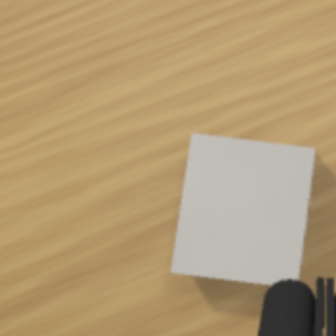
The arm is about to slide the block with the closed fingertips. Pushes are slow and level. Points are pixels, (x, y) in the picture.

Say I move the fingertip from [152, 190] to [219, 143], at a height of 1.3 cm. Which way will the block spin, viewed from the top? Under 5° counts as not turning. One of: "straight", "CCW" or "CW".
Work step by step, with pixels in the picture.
In the picture, it goes mostly right.
The center of mass is at [248, 209].
The push's line passes above the center of mass.
Pushing right, above the center of mass, turns it clockwise.
Answer: CW
